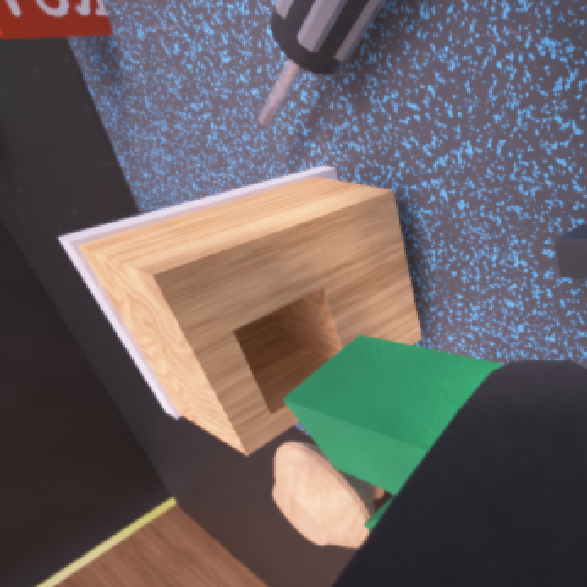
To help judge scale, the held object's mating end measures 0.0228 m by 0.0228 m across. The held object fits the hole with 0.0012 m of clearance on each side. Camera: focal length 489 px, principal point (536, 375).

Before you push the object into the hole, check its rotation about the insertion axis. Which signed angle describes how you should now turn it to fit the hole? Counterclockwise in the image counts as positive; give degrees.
-9°

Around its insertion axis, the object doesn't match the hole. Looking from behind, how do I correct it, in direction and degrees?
Clockwise by 9°

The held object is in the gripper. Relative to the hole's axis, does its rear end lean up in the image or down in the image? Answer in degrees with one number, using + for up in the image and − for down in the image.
5

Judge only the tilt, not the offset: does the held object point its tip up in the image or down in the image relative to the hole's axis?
down

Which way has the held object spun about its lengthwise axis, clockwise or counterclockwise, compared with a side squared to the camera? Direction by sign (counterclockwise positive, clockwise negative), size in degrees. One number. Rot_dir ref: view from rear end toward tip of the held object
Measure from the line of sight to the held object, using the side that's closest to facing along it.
-32

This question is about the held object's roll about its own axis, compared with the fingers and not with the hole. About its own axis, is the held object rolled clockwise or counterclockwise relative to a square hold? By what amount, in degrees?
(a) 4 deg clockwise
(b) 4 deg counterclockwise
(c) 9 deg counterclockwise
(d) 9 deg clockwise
c

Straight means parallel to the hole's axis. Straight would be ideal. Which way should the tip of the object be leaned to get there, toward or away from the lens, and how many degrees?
Toward the lens, 6°
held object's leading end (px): (347, 401)
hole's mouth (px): (297, 350)
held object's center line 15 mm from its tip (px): (390, 415)
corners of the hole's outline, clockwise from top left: (232, 330), (323, 287), (348, 366), (271, 414)
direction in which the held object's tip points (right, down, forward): [-0.84, -0.18, 0.52]
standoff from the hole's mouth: 24 mm
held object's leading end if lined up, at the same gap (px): (360, 377)
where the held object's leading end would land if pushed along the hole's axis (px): (284, 371)
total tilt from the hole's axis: 8 deg
